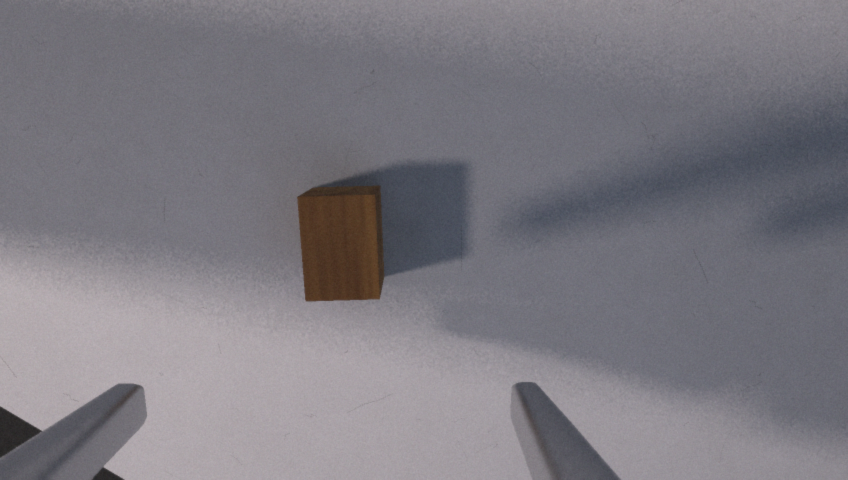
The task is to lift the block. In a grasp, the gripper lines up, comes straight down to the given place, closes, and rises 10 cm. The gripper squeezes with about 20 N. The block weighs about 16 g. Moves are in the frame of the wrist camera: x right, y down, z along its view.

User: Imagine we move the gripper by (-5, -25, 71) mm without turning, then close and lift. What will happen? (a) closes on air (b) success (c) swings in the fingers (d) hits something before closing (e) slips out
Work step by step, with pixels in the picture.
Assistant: Open fingertips: (233, 278) and (465, 279)
Their height above the table: 11 mm
Way in: clear.
The fingers overlap it by 17 mm from their tips.
Width at the pads: 25 mm
Once gripped, the pads press on it head-on.
Weight: about 16 g
Center of mass: (344, 240), 16 mm horizontally from the middle of where it's gripped
The pads can hold that.
Answer: b

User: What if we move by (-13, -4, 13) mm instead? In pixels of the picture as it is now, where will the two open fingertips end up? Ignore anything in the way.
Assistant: (121, 373) and (453, 372)
